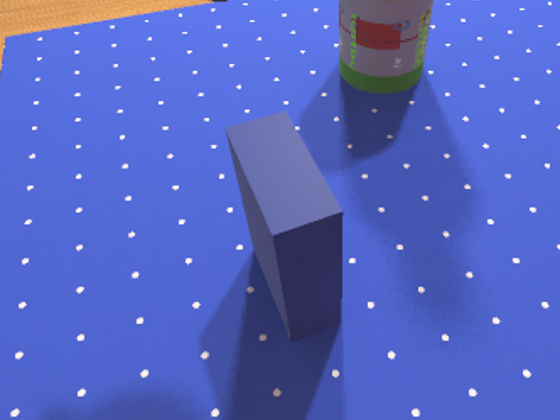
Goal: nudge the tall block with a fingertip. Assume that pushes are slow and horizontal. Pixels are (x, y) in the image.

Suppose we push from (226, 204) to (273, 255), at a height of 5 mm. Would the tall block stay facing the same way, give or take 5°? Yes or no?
Yes
